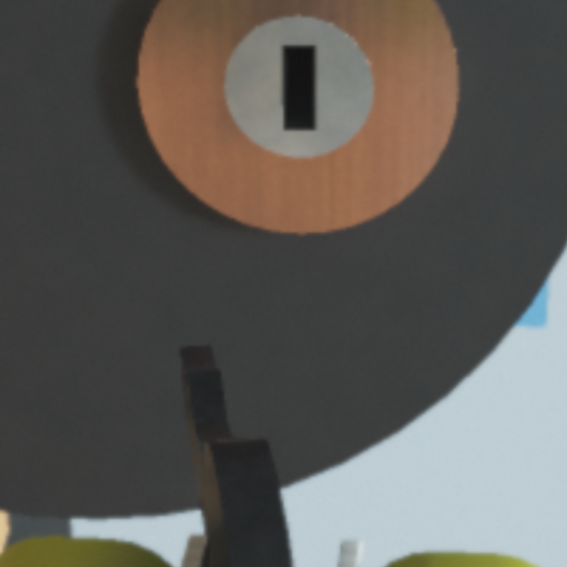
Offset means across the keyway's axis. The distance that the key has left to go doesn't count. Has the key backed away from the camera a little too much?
Yes

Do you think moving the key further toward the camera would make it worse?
No

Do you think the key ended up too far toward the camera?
No

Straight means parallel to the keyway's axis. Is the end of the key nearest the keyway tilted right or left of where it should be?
left

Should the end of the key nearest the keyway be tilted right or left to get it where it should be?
right

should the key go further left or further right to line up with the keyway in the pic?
further right

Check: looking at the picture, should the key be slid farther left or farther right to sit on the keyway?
Farther right

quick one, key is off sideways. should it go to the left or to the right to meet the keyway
to the right
